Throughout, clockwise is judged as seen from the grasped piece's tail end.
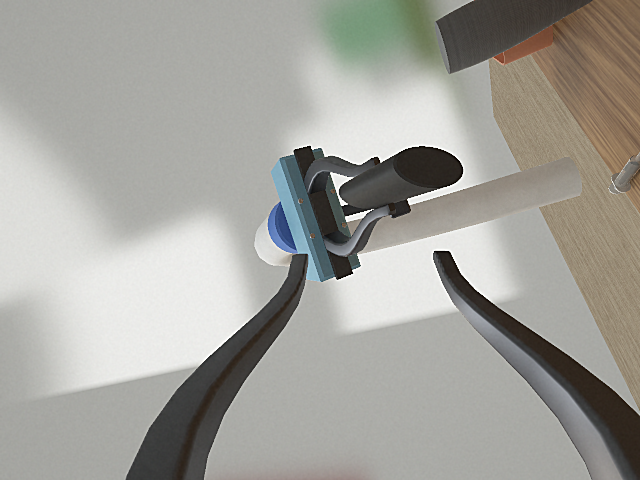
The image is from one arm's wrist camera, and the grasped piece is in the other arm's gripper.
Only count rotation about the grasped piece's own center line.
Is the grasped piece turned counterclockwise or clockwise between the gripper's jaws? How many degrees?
Counterclockwise, 18.3°
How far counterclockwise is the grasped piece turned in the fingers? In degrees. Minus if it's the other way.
+18.3
